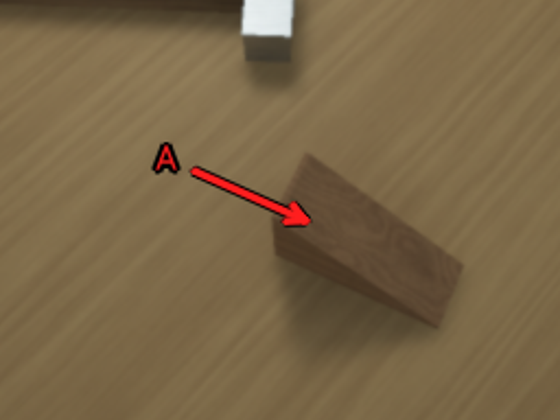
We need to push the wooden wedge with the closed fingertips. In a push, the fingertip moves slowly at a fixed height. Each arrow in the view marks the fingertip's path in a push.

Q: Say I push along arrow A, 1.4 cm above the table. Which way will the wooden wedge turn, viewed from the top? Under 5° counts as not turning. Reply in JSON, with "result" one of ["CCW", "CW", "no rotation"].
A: {"result": "no rotation"}
